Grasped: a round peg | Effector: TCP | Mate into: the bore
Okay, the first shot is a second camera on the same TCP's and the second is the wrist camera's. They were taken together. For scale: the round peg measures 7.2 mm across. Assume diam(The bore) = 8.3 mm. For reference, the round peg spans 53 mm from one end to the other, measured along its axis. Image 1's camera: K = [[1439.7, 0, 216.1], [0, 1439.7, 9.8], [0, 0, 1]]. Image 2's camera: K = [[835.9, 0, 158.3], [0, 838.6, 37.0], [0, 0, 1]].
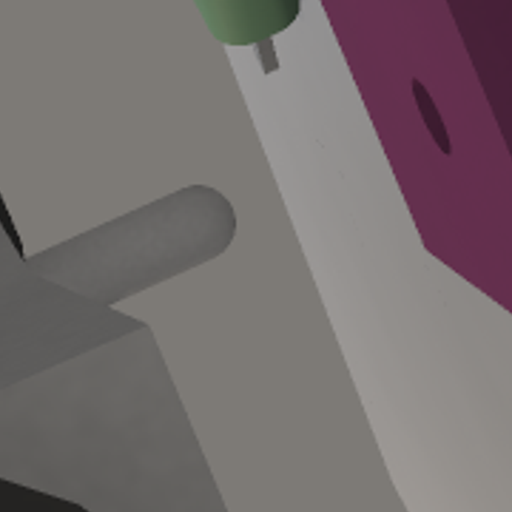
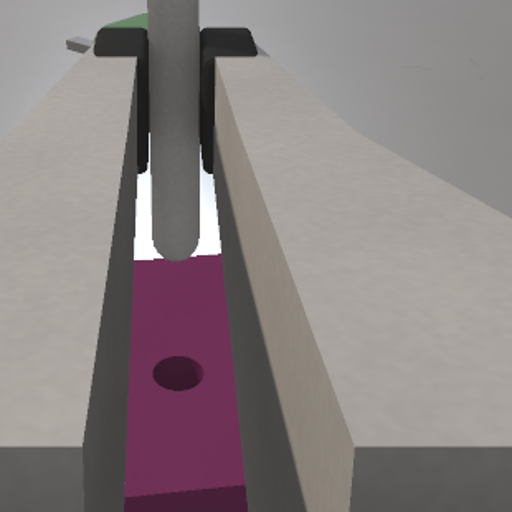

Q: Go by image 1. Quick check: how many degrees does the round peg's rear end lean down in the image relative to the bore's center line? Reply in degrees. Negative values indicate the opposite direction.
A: 0
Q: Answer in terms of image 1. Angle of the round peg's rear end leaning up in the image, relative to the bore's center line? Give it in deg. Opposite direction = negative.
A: 0
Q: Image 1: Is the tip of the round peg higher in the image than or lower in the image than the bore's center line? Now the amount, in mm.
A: 0 mm
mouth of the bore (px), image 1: [431, 116]
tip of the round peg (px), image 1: [232, 208]
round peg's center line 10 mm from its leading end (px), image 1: [135, 251]
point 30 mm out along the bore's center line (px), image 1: [146, 244]
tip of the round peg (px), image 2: [175, 257]
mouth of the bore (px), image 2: [178, 373]
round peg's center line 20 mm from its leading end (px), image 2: [174, 136]
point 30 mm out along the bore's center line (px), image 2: [175, 204]
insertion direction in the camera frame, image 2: [0.02, 0.96, 0.29]
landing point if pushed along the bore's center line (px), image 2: [177, 374]
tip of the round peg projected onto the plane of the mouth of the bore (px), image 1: [432, 117]
